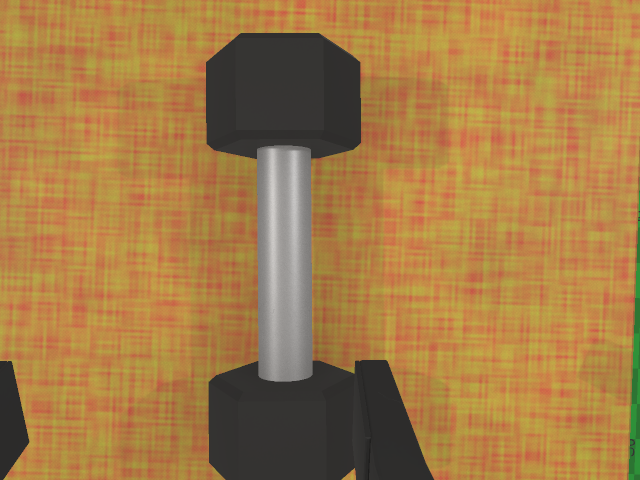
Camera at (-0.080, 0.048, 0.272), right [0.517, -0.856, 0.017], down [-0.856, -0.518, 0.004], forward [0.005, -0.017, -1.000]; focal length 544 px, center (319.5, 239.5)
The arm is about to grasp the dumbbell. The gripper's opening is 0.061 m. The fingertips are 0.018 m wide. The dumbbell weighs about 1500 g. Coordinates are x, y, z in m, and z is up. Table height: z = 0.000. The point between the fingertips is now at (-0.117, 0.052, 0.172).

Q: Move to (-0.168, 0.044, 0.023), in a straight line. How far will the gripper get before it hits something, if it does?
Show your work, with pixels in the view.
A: Path of the gripper's tip: (188, 402) to (218, 407)
Height above the table: 0.172 m to 0.023 m
After 0.117 m, a finger hits the dumbbell at (307, 426).
Answer: About 0.117 m

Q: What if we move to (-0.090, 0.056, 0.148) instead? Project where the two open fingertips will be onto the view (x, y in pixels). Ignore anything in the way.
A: (120, 257) and (388, 258)
